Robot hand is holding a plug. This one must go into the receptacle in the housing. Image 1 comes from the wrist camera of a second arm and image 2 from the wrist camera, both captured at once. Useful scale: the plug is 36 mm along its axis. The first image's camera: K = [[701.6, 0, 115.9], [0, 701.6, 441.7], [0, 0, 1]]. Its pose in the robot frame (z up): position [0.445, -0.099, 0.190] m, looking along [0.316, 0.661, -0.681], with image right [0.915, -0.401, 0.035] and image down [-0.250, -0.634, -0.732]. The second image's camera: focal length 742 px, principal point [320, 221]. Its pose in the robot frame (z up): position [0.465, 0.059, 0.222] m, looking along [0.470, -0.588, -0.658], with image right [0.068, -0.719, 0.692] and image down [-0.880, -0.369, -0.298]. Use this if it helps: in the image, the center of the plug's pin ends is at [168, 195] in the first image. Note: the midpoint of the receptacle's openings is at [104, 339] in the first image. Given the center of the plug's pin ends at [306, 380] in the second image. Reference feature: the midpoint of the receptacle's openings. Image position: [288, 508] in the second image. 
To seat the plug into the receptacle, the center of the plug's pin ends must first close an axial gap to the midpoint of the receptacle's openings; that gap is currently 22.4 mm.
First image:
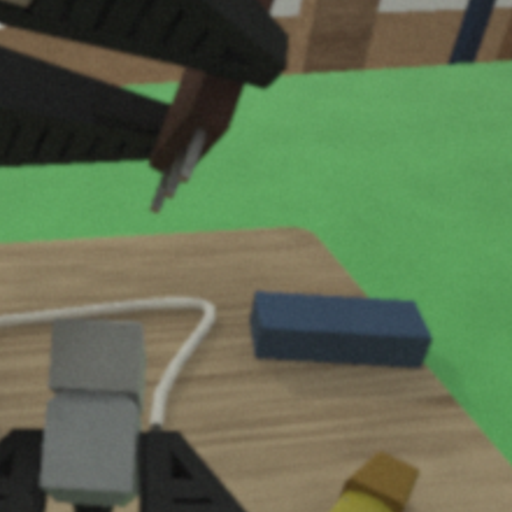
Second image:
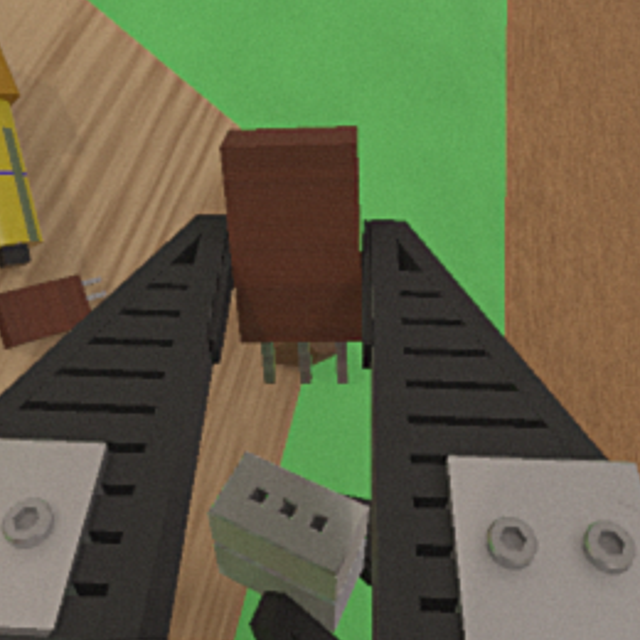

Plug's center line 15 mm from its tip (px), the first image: [198, 114]
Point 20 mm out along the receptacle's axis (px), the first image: [113, 207]
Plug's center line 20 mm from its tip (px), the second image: [298, 253]
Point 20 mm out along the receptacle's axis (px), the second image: [284, 437]
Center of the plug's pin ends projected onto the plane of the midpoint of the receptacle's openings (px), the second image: [307, 464]
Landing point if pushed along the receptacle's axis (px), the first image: [159, 343]

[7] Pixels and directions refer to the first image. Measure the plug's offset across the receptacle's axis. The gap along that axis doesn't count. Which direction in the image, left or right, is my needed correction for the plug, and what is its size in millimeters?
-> Left, 8.0 mm

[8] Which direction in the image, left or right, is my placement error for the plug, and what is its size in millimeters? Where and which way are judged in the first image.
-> Right, 8.0 mm

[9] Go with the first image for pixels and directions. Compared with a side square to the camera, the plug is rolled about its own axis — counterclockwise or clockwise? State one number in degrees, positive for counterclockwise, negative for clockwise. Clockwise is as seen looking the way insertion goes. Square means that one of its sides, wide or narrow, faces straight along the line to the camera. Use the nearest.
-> 14

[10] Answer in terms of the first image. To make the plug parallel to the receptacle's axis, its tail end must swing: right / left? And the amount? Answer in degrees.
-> 15° left

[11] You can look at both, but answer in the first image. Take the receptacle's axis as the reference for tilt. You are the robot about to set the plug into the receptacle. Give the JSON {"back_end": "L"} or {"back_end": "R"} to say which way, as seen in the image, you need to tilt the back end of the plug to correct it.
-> {"back_end": "L"}

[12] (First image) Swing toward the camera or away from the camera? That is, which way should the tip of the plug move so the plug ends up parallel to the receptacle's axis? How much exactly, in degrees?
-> 10° away

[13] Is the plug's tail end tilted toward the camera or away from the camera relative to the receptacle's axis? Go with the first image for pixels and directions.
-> Away

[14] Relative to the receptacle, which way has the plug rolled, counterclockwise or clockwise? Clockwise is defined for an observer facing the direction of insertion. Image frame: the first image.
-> Counterclockwise

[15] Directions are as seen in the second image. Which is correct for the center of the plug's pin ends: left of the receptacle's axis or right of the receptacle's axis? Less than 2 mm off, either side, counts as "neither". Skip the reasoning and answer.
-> Right

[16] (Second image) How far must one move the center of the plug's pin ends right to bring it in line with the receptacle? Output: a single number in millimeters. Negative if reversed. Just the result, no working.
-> -3.2
